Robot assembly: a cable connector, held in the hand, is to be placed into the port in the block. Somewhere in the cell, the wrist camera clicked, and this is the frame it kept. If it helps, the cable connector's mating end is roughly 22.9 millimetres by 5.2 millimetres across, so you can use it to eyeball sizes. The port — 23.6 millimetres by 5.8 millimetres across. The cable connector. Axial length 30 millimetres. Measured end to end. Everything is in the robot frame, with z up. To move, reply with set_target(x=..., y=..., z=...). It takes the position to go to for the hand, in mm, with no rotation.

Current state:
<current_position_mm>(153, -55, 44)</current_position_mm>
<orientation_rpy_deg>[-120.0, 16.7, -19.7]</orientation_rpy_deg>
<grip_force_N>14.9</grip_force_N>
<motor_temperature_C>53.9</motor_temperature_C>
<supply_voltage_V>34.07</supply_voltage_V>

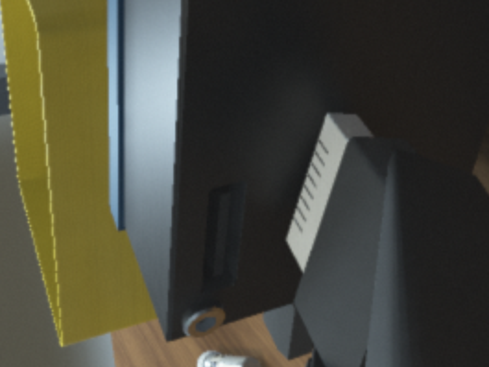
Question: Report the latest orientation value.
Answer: [-120.0, 16.7, -19.7]

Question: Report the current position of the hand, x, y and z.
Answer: (153, -55, 44)

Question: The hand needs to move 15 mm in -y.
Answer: set_target(x=153, y=-70, z=44)
